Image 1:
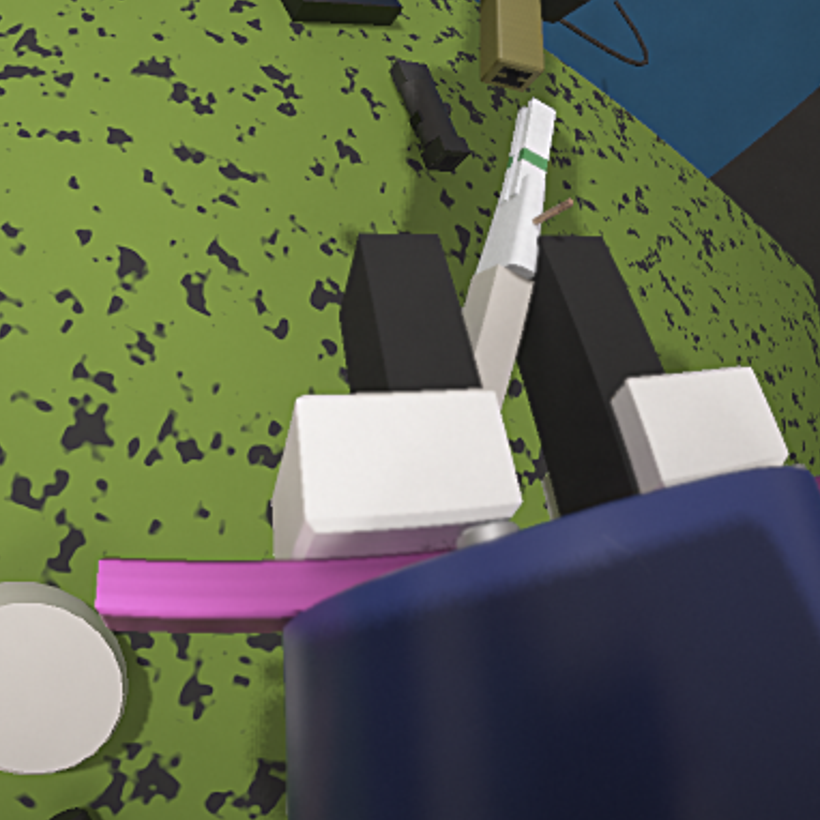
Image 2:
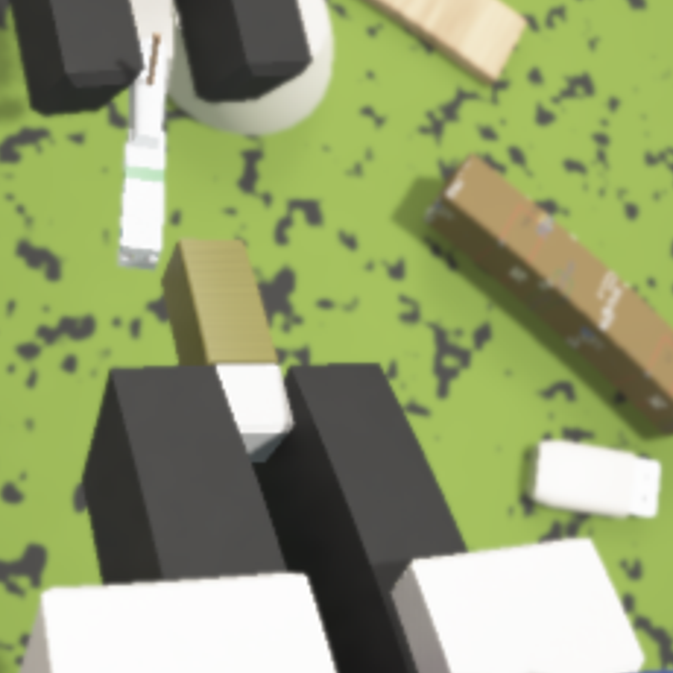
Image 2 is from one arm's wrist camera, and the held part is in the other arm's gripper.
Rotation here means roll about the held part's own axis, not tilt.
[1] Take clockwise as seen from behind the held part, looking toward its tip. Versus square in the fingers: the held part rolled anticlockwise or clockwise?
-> Clockwise

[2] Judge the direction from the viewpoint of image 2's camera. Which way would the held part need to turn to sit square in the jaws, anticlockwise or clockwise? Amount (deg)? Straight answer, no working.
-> Clockwise, 9.0 degrees

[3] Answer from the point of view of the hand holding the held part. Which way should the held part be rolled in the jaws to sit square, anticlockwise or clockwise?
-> Anticlockwise
